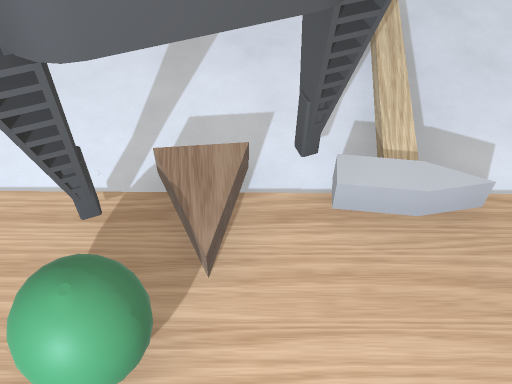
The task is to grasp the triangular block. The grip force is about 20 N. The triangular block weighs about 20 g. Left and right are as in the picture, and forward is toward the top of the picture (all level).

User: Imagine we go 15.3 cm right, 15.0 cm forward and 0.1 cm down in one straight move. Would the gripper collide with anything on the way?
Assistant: Yes.
